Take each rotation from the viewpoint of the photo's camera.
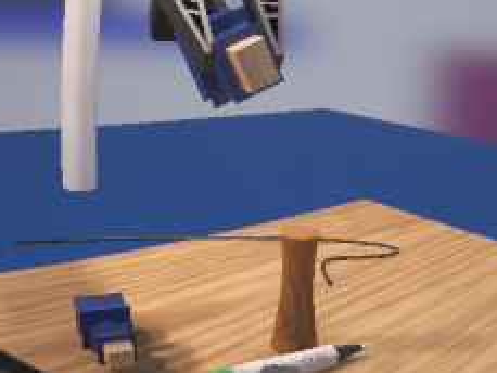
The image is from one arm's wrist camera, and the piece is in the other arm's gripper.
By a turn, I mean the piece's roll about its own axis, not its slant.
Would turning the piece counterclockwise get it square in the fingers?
no

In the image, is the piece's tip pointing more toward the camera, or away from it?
toward
